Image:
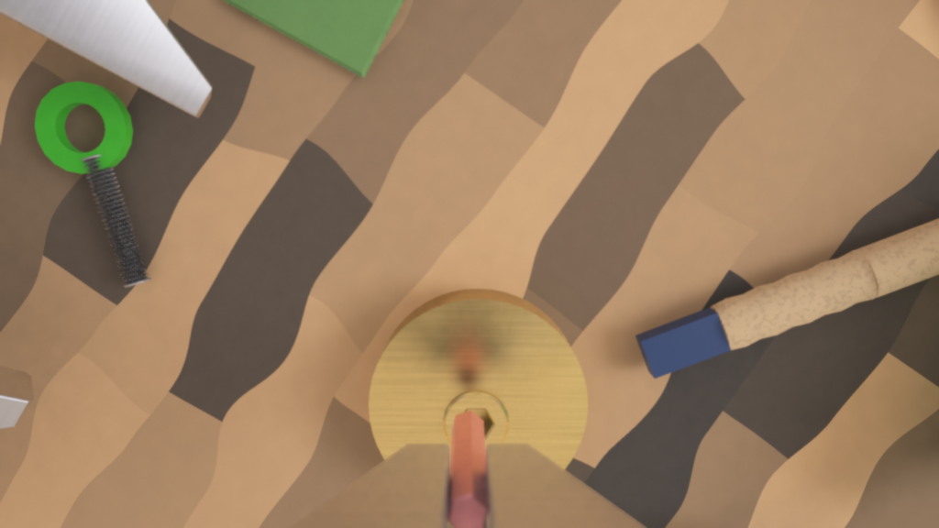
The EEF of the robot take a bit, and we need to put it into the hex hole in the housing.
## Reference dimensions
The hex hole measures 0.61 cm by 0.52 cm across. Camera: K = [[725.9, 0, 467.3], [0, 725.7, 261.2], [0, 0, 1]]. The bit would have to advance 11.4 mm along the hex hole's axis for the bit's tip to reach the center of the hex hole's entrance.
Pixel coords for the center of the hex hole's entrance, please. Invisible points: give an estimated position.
[476, 424]
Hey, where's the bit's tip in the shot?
[467, 425]
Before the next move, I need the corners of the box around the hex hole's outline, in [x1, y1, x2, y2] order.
[460, 410, 492, 438]
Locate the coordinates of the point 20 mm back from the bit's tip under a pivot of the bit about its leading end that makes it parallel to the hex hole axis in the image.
[467, 478]
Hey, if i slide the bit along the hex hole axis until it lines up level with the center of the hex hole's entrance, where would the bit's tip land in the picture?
[467, 401]
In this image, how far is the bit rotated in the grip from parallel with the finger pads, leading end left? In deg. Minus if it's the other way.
0.0
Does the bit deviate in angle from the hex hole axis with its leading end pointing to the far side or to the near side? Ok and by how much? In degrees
0.6 degrees to the far side
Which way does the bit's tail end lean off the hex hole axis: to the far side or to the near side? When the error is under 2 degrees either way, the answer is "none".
none
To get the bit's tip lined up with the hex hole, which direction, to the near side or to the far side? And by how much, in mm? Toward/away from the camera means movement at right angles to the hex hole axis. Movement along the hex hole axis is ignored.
4 mm to the far side
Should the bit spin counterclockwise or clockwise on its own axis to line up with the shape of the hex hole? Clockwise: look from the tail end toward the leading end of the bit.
clockwise
